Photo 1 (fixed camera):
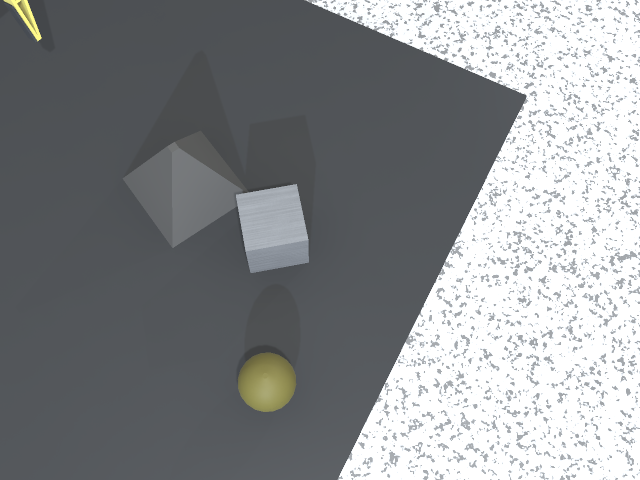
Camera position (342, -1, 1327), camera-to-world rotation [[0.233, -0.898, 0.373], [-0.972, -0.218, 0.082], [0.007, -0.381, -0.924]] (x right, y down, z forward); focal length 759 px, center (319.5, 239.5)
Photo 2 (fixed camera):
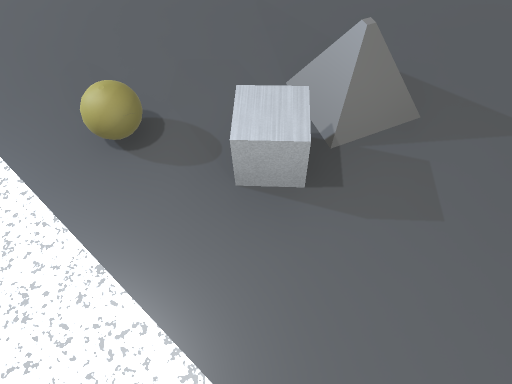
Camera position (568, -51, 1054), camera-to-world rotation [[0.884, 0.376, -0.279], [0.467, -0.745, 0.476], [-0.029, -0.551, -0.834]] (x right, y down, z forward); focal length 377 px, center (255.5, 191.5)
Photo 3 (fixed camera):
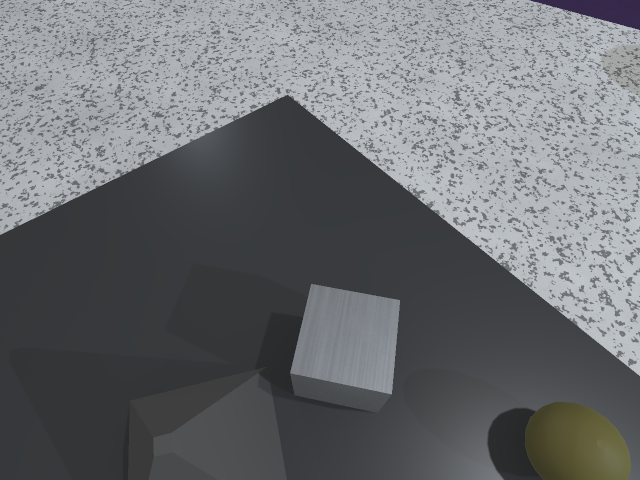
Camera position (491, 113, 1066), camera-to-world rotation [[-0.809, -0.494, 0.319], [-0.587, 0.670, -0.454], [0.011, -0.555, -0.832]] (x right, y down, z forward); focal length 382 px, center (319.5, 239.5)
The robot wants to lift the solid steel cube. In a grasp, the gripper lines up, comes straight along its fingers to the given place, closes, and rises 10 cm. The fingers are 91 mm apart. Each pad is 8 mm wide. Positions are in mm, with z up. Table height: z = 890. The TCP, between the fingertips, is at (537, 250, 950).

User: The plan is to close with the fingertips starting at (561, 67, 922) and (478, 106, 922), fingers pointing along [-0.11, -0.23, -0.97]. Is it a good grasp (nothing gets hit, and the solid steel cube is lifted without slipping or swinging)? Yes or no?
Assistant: No
